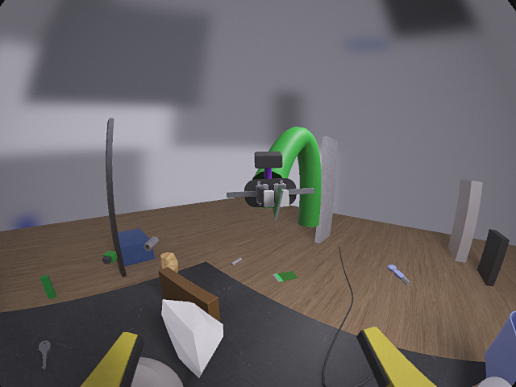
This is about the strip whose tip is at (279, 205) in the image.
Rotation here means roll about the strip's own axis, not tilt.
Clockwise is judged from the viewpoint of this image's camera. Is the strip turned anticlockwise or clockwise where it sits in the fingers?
Clockwise
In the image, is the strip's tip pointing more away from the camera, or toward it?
Toward
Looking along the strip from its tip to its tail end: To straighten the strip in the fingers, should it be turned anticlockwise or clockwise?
Anticlockwise
